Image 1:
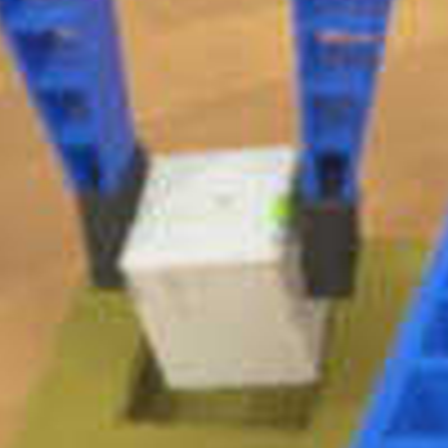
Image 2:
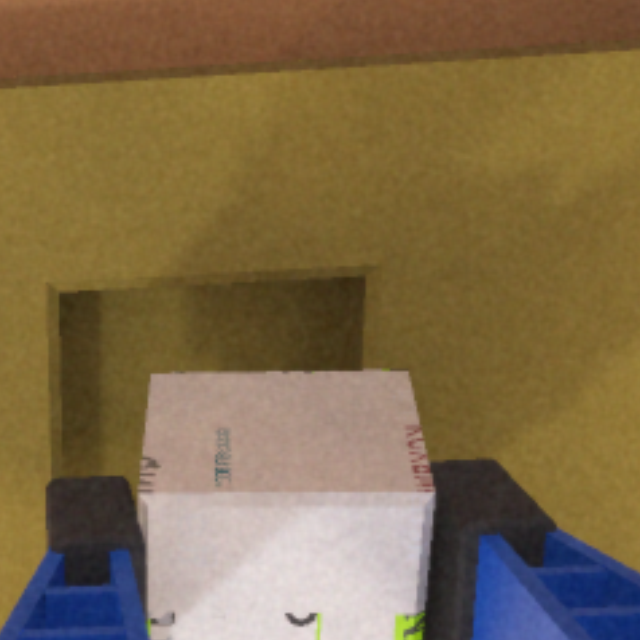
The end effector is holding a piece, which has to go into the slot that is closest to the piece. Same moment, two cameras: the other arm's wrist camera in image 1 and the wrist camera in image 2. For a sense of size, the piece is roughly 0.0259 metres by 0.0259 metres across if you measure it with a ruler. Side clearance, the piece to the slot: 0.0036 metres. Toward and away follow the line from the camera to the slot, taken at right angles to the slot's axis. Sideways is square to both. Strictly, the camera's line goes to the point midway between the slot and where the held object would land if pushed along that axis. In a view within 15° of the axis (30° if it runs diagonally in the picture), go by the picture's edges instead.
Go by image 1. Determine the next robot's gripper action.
Tilt the piece's tail end 9 degrees right and 6 degrees away from the camera, pivoting on its leading end. Shift the piece 4.7 mm left and 4.3 mm away from the camera. Then slide it straight in.
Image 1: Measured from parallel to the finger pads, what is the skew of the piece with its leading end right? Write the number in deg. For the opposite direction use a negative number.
7
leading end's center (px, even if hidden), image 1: [254, 331]
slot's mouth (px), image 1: [231, 357]
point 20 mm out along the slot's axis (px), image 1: [221, 272]
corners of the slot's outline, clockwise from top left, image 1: [162, 296], [330, 303], [308, 426], [122, 417]
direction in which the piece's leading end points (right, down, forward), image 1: [0.19, 0.73, 0.65]
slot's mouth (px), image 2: [211, 435]
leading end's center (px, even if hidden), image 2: [273, 483]
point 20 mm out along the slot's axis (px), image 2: [233, 486]
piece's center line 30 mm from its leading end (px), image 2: [279, 615]
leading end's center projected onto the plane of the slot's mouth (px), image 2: [261, 460]
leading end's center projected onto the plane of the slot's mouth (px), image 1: [258, 370]
